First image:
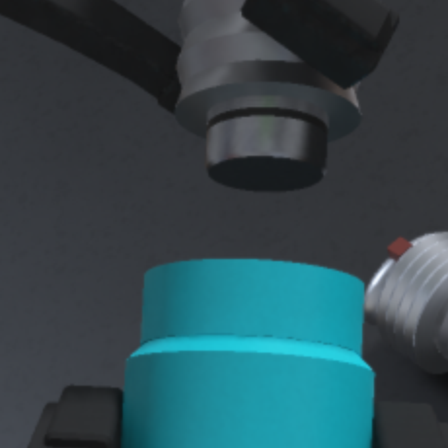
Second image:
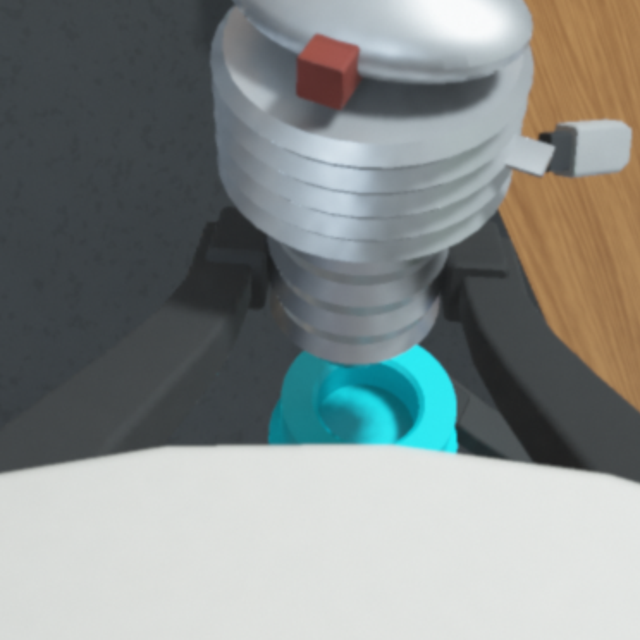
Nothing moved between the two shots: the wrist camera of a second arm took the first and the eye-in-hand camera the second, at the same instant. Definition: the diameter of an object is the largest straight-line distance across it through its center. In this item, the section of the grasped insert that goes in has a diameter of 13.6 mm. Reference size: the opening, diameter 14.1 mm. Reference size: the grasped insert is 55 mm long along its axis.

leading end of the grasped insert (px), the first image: [265, 174]
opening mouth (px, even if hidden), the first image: [254, 282]
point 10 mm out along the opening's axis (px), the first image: [258, 191]
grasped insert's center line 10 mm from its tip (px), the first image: [268, 88]
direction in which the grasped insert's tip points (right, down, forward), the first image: [-0.04, 1.00, -0.08]
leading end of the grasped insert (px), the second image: [351, 327]
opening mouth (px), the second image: [368, 399]
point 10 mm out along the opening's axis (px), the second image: [375, 356]
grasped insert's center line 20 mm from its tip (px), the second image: [359, 220]
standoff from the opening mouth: 13 mm
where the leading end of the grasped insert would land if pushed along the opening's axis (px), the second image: [343, 385]
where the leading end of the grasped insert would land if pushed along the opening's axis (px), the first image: [259, 290]
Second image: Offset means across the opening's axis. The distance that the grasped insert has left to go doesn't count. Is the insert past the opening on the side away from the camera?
Yes
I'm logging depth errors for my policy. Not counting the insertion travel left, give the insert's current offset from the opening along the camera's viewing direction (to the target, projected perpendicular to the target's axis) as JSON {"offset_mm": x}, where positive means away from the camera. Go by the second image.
{"offset_mm": 2}
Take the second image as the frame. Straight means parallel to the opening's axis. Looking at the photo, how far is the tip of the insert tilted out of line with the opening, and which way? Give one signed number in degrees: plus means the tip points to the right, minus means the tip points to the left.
2°
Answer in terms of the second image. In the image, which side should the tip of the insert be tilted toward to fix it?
Left
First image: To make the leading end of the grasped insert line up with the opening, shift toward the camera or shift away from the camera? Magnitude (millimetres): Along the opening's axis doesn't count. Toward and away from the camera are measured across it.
4 mm toward
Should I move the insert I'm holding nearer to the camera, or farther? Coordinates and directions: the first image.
I should move it nearer.
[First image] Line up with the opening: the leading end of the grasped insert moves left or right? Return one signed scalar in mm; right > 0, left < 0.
-1
